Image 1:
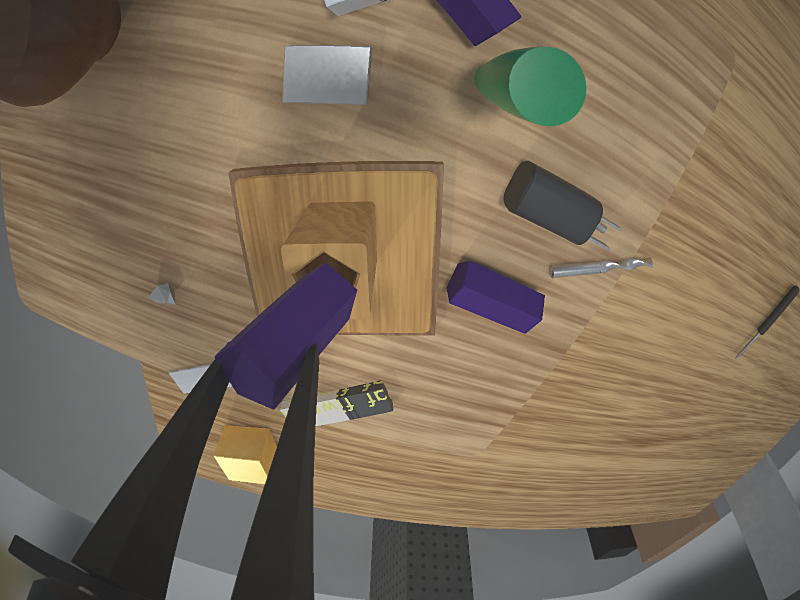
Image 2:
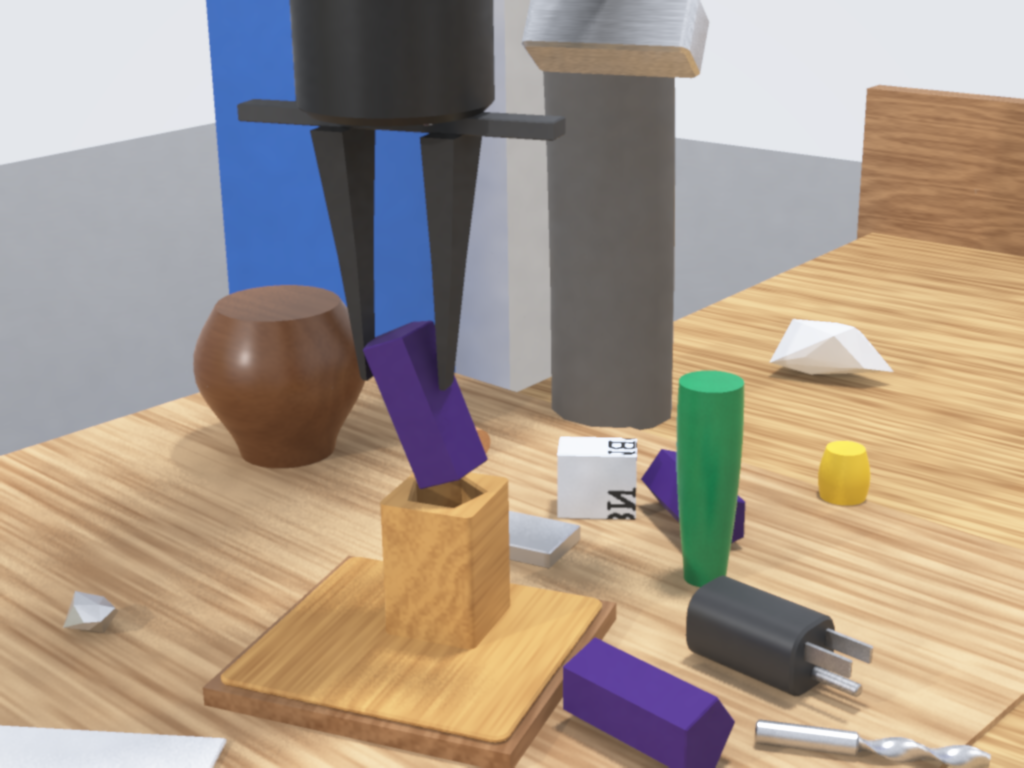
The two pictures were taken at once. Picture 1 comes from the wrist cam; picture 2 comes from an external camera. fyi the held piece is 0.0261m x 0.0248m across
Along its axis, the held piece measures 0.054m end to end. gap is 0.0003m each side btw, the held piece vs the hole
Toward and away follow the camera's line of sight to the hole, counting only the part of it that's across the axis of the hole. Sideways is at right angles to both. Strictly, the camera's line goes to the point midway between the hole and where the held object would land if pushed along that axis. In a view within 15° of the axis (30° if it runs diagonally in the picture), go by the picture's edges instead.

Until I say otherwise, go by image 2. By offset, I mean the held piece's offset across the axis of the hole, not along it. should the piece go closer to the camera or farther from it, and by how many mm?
farther from the camera, 0.8 mm

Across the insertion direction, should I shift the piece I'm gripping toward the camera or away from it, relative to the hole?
I should shift it away from the camera.

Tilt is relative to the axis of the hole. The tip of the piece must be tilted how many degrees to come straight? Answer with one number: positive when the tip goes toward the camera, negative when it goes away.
-9°

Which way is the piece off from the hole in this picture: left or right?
right

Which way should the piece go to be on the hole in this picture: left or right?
left

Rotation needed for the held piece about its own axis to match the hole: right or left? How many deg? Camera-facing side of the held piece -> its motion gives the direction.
0°

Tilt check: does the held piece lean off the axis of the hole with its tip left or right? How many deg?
Right, 20°

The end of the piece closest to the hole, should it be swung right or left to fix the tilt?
It should be swung left.
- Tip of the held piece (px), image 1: (330,291)
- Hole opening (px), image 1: (326,283)
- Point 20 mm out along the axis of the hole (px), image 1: (317,310)
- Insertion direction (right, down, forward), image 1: [0.00, -0.55, 0.84]
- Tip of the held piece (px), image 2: (452,472)
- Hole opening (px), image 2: (445,490)
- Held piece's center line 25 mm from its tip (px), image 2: (426,408)
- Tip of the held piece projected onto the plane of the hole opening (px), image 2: (452,491)
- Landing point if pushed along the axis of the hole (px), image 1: (332,282)

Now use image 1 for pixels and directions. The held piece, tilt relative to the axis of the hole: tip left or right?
Right

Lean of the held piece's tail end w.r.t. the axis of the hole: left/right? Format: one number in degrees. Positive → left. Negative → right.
20
